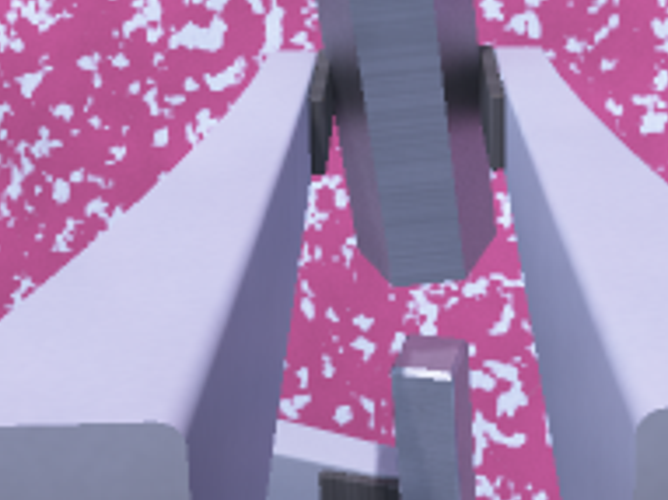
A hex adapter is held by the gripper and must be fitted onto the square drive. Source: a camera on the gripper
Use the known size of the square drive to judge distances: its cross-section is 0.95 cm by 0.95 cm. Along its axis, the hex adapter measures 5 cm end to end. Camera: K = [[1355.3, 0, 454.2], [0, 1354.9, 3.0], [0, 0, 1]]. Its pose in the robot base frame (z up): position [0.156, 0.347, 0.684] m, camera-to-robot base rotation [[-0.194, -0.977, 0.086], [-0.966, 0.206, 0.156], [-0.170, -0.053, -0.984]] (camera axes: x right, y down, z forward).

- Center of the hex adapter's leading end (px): [427, 243]
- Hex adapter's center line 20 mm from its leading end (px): [412, 131]
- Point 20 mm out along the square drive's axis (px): [422, 232]
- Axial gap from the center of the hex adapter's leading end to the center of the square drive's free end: 16.0 mm
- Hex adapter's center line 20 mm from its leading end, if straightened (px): [419, 117]
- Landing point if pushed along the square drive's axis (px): [432, 336]
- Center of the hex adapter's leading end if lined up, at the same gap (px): [423, 257]
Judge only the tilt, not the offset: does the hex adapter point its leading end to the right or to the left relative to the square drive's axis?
Right
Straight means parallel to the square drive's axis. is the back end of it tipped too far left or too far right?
left
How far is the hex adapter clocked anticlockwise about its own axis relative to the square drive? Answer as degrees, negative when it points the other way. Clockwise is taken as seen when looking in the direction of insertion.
16.6
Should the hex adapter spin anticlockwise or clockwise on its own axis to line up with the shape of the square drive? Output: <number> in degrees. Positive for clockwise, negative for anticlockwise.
16.6
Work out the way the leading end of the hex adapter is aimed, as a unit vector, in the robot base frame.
[-0.80, 0.17, -0.58]
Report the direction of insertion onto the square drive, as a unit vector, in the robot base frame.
[-0.88, 0.20, -0.42]
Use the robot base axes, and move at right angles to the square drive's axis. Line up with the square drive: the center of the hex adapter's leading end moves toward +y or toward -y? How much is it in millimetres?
0.1 mm +y
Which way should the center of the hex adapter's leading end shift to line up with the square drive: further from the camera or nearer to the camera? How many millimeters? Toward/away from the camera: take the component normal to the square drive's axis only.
3.8 mm nearer
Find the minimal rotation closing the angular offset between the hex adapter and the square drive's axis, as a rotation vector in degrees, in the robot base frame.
[3, 10, -1]
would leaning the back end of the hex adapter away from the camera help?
yes
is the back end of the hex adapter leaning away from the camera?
no
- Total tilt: 10.6°
